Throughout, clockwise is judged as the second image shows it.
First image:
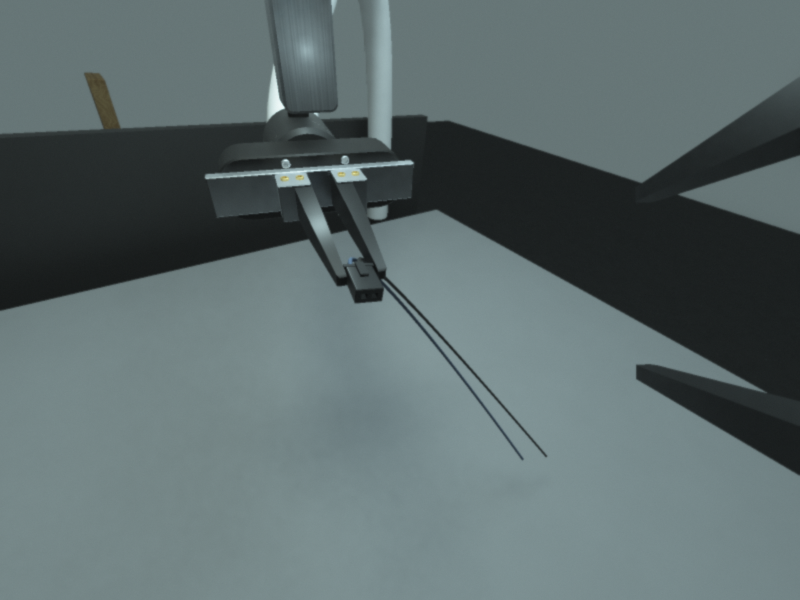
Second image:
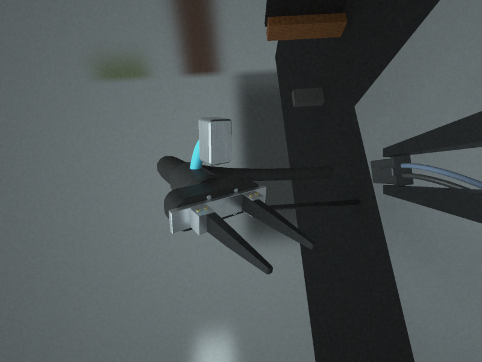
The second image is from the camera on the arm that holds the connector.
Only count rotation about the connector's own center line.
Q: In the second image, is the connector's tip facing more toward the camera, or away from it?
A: Away

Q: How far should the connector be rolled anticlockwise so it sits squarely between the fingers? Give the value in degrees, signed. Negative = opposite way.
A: -7
